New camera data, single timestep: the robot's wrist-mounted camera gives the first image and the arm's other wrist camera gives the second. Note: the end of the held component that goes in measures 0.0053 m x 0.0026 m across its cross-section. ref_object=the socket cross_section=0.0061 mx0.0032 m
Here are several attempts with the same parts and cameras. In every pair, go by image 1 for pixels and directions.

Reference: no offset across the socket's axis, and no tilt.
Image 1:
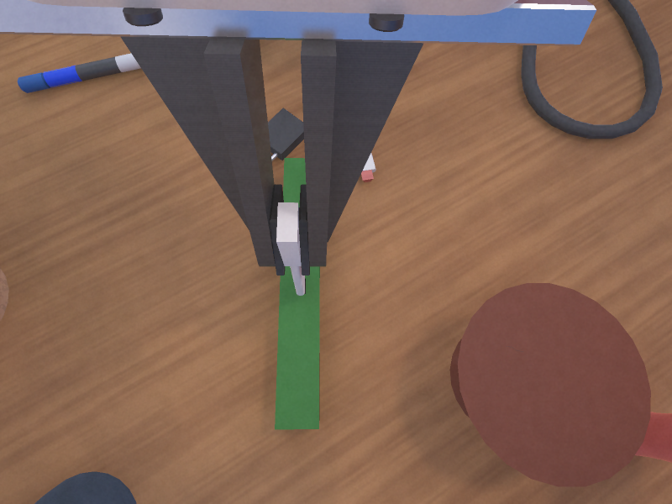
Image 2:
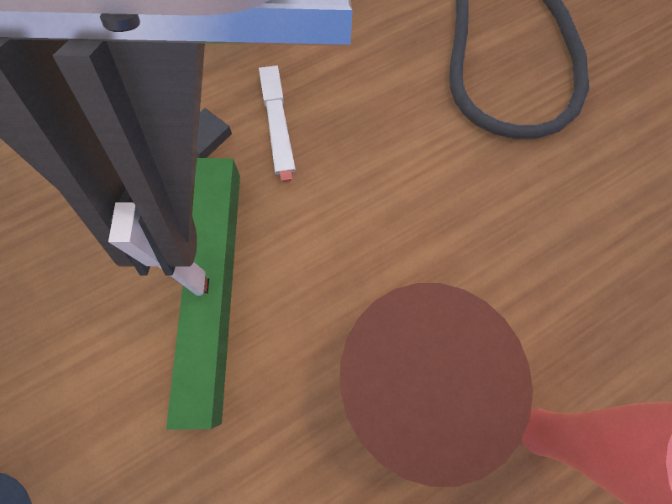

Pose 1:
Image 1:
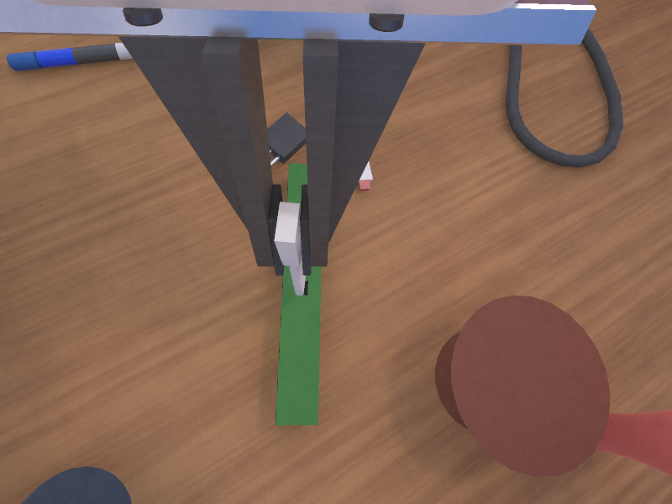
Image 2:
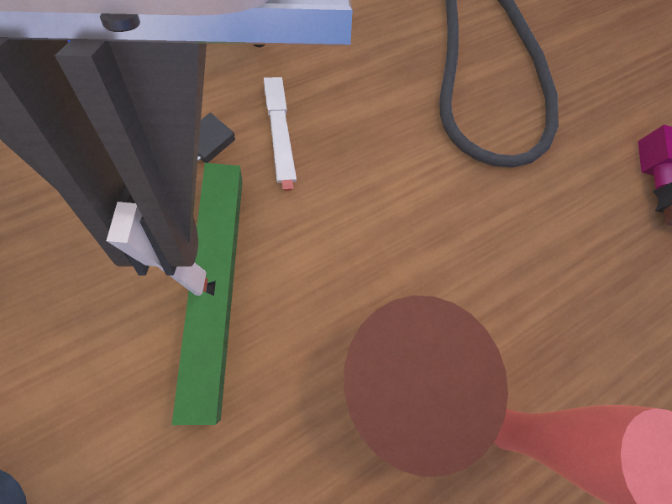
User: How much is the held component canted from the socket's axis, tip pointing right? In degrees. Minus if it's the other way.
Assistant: 7
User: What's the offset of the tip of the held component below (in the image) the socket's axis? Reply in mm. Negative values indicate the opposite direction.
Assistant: 0.6
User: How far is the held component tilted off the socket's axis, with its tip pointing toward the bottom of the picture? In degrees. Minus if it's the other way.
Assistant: 0
